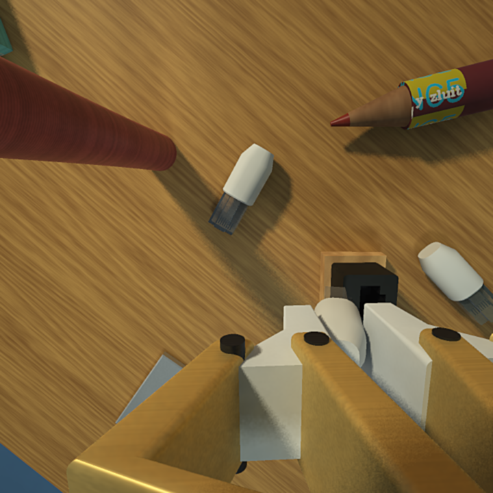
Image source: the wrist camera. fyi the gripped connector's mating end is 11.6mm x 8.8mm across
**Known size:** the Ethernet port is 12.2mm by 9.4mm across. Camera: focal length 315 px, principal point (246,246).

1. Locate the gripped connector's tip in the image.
(334,302)
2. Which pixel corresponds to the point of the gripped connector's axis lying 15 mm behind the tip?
(336,319)
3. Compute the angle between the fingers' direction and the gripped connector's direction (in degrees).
16
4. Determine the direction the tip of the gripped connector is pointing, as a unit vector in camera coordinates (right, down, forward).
[0.24, -0.18, 0.96]
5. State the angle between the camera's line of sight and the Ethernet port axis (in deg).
28
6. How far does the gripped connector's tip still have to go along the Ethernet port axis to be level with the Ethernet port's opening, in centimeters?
0.8 cm
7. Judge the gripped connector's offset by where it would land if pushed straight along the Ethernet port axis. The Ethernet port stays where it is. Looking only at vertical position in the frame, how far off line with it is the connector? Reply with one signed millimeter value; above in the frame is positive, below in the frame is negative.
+2 mm
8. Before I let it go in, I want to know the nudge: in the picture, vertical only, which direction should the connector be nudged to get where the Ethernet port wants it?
Down
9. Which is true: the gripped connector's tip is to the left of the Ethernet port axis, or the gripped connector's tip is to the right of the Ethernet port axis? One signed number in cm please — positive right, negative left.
-1.5
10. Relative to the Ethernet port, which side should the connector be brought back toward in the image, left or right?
Right
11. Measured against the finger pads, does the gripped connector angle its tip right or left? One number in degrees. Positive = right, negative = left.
16
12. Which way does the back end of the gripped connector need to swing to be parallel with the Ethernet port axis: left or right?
Right
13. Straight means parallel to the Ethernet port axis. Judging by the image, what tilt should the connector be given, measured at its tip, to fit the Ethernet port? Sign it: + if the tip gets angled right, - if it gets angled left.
-12°
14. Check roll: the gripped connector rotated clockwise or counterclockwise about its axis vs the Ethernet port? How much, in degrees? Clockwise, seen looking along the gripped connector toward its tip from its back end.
0°
